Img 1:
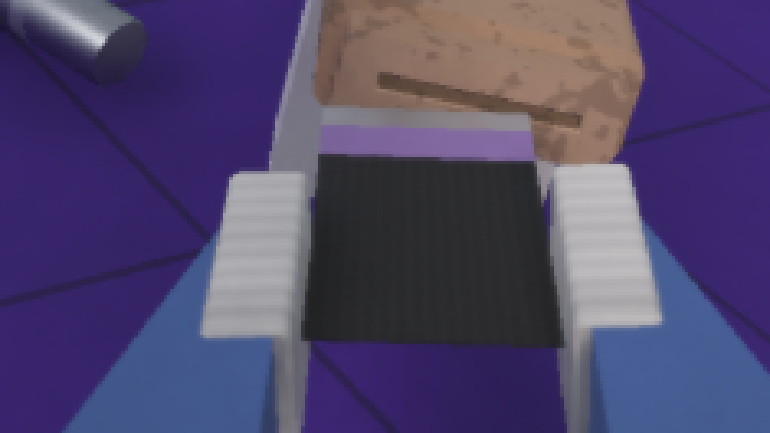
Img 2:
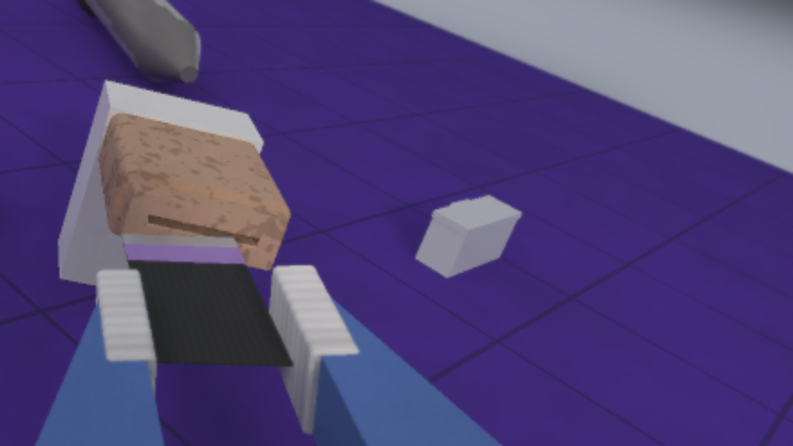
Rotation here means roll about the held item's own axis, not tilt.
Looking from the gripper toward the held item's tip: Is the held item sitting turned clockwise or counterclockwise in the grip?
clockwise
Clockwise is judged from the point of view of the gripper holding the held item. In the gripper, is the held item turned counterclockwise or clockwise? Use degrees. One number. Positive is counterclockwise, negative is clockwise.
-4
